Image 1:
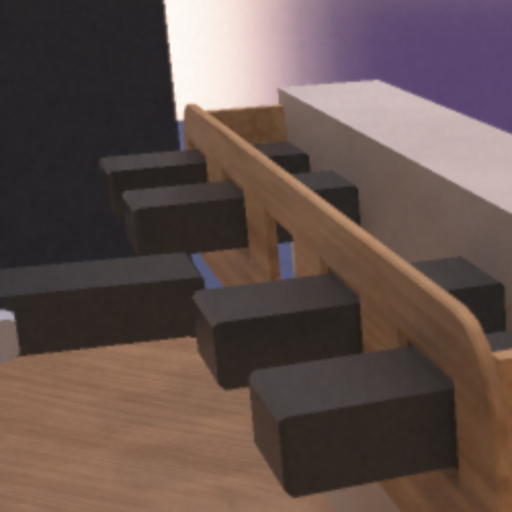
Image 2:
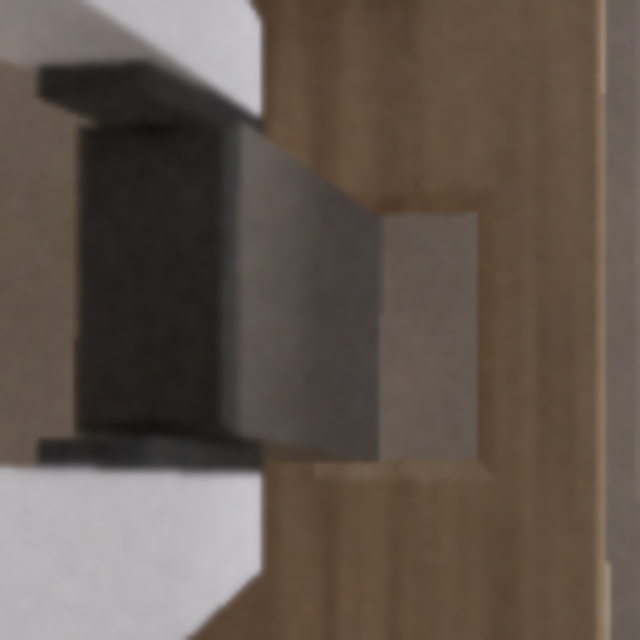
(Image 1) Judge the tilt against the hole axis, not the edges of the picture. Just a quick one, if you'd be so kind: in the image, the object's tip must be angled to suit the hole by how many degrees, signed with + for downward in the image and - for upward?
-1.6°
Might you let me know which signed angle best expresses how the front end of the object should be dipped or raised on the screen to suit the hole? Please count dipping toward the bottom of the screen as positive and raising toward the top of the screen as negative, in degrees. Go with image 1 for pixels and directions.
-1.6°
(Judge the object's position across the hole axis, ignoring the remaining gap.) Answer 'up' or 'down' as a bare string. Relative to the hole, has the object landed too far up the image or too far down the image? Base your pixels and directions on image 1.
down
